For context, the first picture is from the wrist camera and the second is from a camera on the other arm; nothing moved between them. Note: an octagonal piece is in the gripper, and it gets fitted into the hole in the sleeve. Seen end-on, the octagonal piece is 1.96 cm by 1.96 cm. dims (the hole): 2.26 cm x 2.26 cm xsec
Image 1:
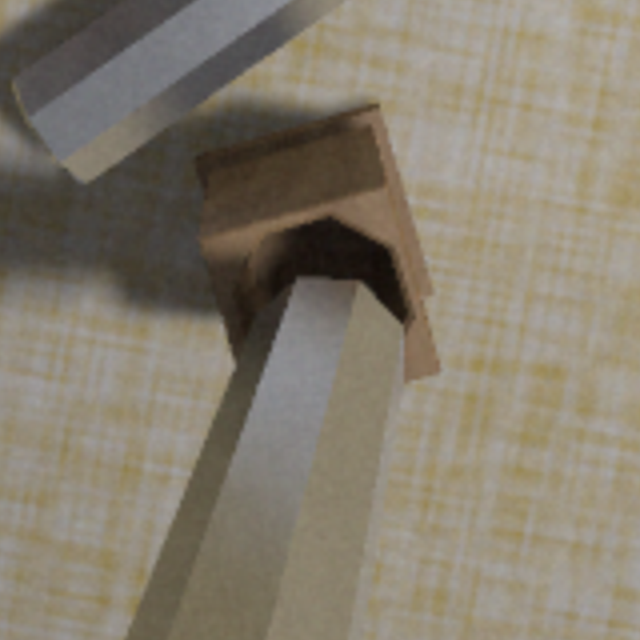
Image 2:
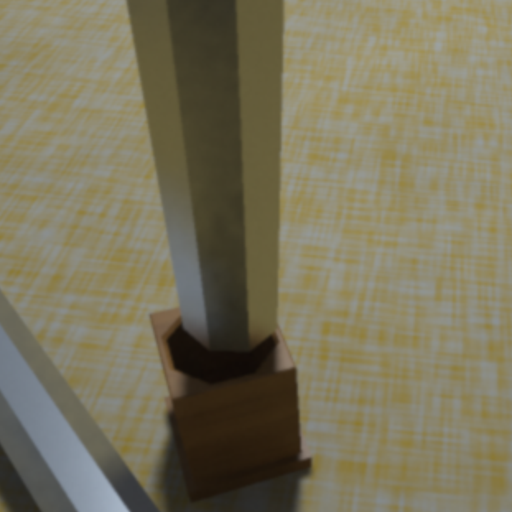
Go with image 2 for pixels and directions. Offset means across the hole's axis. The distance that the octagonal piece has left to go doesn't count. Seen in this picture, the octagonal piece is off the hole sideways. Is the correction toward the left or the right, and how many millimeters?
Toward the left, 3.2 mm
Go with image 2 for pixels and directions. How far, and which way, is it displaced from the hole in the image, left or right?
3.2 mm right
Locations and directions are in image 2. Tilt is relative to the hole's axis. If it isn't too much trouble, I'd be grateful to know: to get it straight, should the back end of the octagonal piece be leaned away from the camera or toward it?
Away
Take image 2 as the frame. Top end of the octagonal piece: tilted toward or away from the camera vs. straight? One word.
toward
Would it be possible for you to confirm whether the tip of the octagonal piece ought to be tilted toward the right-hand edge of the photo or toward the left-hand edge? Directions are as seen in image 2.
It ought to be tilted toward the right-hand edge.
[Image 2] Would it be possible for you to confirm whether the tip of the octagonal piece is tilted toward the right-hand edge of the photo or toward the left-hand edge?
It is tilted toward the left-hand edge.
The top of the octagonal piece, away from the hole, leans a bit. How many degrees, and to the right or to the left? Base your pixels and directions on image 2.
2° to the right
